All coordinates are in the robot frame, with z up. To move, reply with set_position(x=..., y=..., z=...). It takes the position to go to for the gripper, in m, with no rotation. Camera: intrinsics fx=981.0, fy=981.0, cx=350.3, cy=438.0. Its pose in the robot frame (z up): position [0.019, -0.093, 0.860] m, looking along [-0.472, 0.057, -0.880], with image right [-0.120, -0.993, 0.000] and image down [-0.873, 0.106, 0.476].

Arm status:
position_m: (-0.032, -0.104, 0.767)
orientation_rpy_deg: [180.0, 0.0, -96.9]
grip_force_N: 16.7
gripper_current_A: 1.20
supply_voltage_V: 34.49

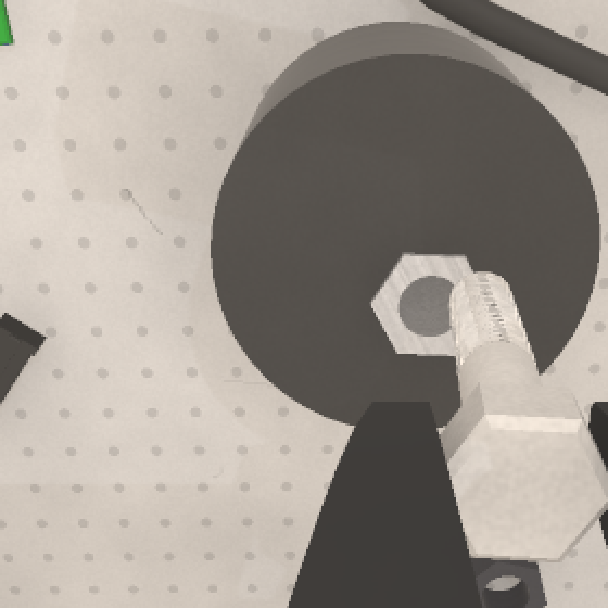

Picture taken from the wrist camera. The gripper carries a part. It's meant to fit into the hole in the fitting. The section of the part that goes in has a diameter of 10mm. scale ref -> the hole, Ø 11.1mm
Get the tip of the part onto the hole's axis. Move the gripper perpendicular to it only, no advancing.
set_position(x=-0.039, y=-0.097, z=0.767)

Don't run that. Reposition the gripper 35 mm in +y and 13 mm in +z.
set_position(x=-0.032, y=-0.069, z=0.780)

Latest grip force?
16.7 N
